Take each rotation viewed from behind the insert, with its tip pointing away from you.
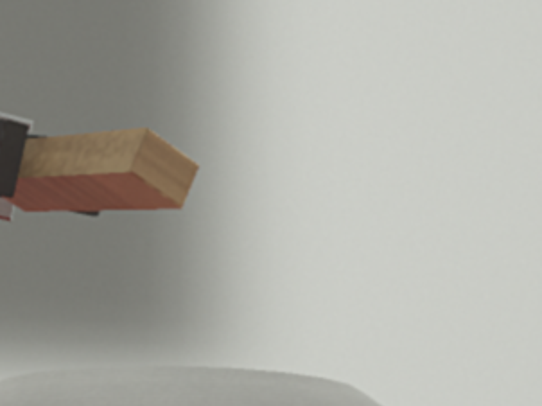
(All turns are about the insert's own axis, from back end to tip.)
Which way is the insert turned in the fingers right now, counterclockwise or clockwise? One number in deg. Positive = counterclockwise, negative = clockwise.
18.1

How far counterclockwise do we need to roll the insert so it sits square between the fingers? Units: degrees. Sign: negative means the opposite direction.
-18.1

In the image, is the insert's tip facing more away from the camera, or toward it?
toward
